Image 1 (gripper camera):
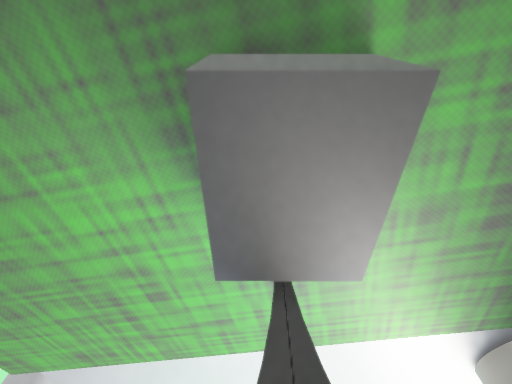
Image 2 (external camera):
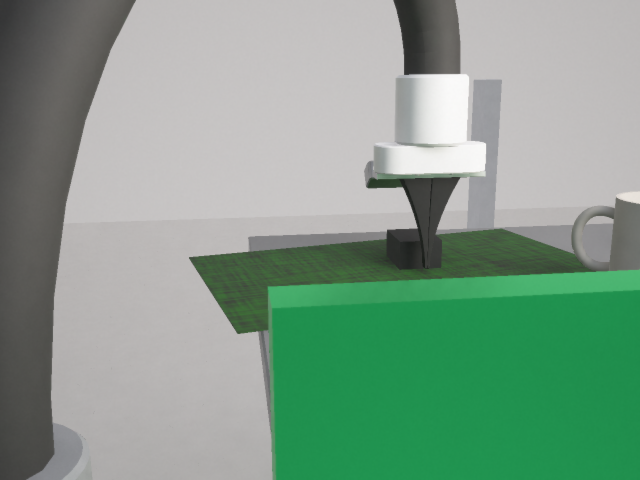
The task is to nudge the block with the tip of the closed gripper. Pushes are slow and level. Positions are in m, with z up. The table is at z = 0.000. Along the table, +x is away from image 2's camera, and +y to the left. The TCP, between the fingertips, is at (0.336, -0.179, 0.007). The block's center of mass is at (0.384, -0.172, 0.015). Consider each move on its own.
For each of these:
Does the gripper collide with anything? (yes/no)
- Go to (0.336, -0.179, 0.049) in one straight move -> no
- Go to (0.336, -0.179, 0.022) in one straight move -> no
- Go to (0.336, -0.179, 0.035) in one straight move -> no
